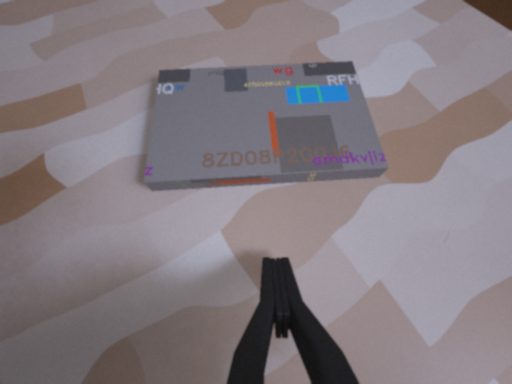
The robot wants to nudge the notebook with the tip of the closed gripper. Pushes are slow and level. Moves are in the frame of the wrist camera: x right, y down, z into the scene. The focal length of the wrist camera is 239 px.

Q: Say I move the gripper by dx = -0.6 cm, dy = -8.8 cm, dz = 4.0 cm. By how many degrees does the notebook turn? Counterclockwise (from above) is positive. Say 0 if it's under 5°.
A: 0

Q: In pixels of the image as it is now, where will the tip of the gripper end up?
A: [262, 116]

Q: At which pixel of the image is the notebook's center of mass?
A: [261, 120]
